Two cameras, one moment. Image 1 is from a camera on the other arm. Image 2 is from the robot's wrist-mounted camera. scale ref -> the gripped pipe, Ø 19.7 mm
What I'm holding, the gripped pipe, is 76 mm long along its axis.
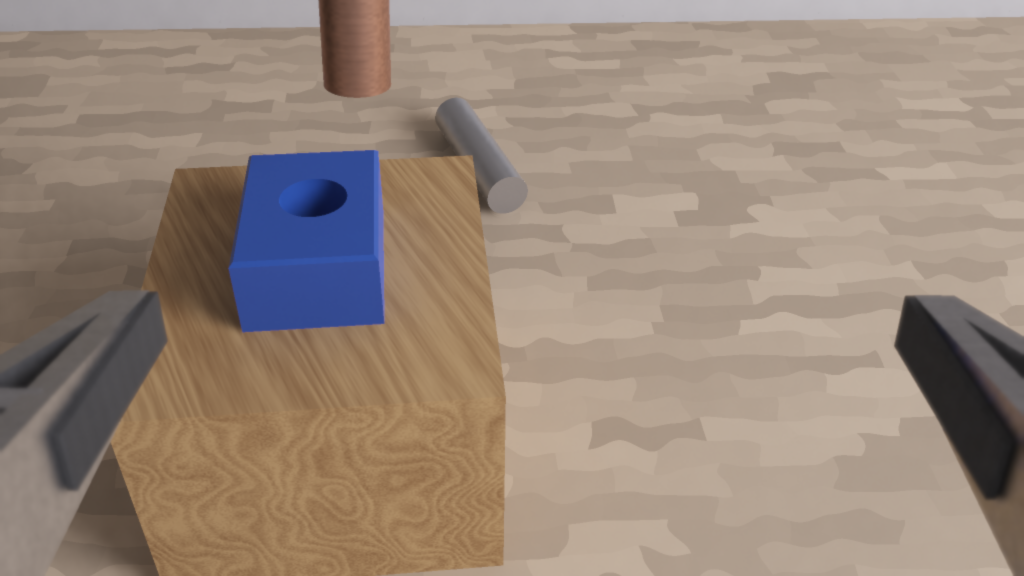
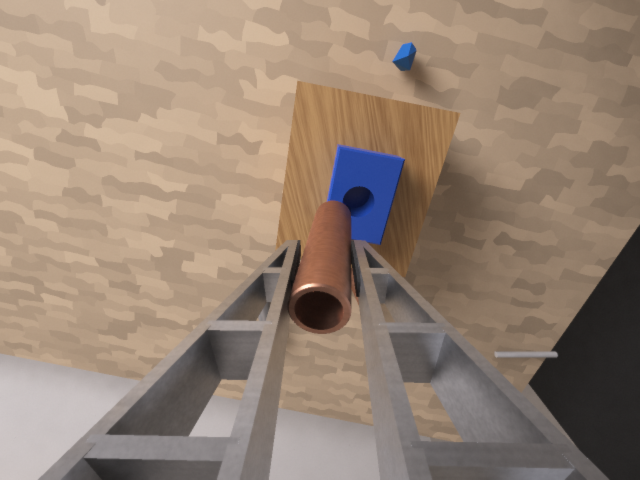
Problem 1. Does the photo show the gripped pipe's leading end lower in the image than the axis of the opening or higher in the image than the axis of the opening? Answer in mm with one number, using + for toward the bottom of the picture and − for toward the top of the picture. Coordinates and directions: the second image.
-0.5
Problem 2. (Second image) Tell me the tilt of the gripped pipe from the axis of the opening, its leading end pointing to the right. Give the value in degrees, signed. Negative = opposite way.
3.4
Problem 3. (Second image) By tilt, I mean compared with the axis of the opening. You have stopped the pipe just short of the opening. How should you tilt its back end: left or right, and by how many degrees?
Right, 3.4°
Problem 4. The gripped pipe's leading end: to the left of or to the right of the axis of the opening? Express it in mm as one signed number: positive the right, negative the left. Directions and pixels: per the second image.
-17.1
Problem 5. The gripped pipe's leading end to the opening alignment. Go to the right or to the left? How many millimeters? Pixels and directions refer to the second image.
17.1 mm right
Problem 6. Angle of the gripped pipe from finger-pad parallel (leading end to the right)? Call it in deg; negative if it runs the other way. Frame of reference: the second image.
4.5
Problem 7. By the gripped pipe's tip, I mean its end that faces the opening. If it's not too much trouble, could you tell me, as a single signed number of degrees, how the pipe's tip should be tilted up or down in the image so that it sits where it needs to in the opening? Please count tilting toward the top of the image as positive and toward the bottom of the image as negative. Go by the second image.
-4.7°
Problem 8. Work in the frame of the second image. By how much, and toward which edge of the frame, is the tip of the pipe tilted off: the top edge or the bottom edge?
4.7° toward the top edge
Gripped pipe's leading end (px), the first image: (357, 84)
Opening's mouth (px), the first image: (313, 197)
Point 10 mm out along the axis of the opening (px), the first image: (309, 170)
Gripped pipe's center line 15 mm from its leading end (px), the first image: (355, 34)
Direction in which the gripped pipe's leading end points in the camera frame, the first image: [-0.05, 0.82, 0.57]
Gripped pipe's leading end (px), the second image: (333, 217)
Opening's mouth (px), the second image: (358, 202)
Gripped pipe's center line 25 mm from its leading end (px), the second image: (330, 237)
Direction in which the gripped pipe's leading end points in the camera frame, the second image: [0.10, -0.45, 0.89]
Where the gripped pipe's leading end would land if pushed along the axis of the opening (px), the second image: (332, 201)
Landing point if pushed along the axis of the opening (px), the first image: (367, 190)
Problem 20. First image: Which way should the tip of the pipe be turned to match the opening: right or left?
Right
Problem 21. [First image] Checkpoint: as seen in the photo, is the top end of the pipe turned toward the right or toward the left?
right
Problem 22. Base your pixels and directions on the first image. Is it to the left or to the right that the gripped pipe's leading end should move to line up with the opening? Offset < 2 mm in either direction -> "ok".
Left
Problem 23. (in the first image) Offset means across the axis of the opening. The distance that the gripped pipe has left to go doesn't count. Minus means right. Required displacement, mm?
17.1 mm
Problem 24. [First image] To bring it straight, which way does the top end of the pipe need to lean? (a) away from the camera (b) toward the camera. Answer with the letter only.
b
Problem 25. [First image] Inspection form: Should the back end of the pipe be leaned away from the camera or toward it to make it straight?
The back end should be leaned 4.9° toward the camera.
